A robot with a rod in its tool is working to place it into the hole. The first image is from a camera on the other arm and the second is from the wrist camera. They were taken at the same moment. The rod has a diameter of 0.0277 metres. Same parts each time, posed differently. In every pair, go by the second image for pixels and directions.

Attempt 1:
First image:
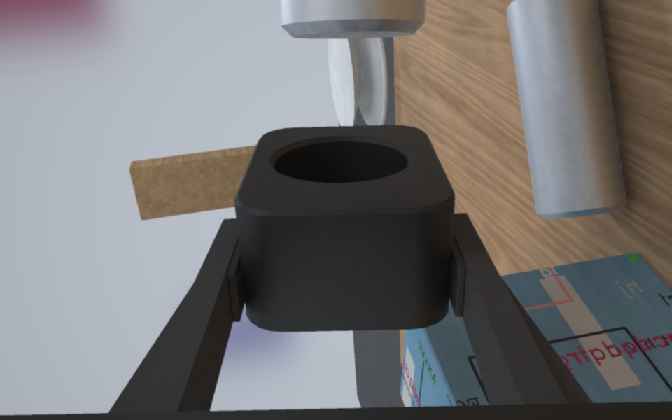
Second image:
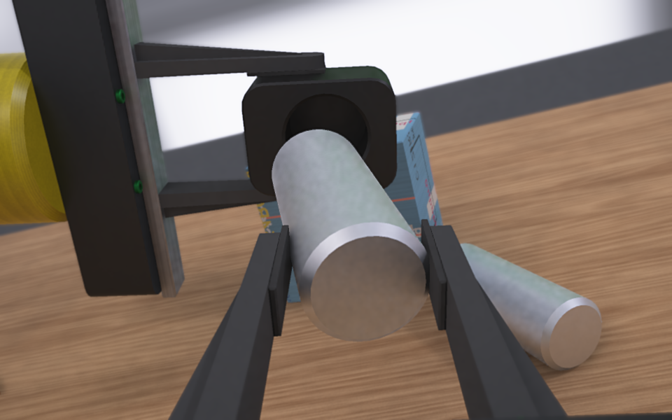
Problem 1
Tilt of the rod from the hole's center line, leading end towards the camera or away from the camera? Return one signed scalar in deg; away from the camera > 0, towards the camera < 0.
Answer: 2

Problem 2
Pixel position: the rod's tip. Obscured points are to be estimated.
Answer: [316, 171]

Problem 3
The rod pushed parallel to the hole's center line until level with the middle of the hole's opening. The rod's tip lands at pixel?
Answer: [319, 146]

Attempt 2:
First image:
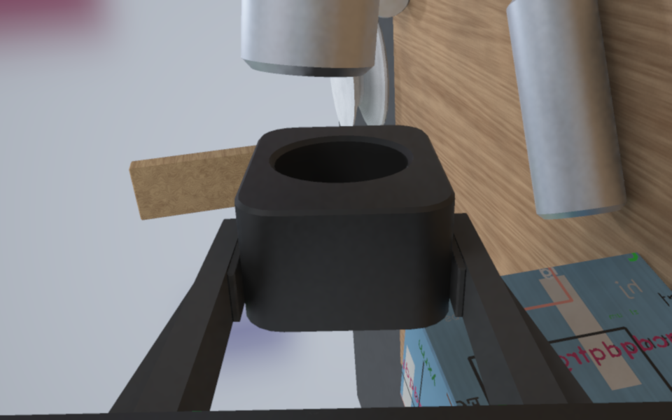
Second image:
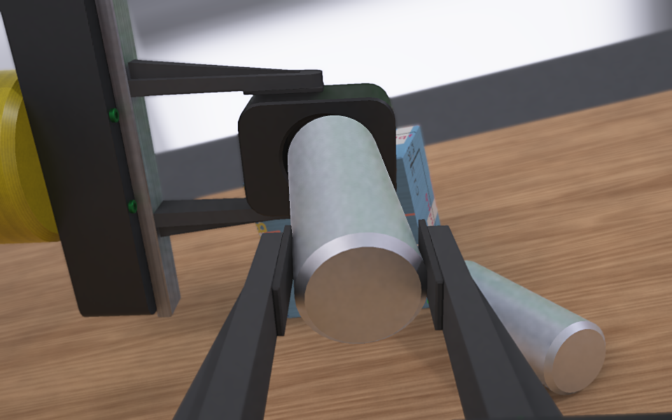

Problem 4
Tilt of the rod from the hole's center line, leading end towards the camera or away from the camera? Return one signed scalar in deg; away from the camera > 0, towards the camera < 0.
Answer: -4

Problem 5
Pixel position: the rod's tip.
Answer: [332, 156]

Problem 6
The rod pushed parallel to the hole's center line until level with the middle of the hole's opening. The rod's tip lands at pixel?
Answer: [333, 139]

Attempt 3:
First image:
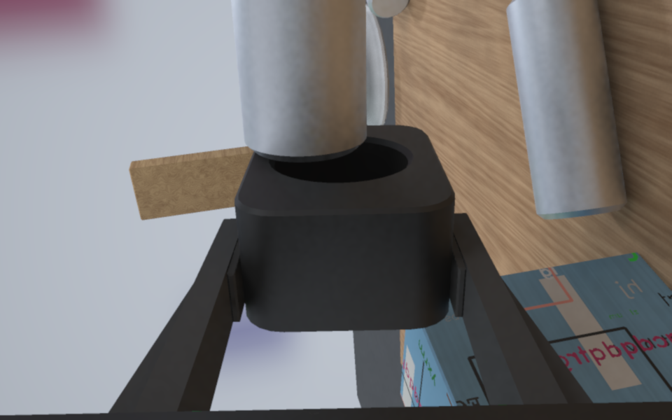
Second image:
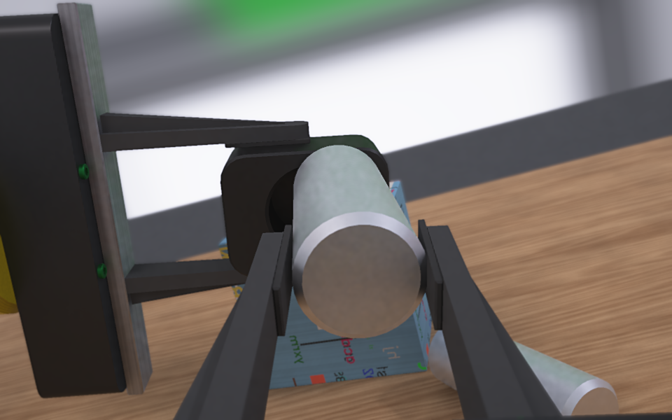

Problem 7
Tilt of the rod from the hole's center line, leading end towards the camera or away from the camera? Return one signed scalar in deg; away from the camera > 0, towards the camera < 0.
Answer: 0

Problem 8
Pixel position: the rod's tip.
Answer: [337, 187]

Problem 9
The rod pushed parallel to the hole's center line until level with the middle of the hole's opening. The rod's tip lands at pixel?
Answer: [337, 187]
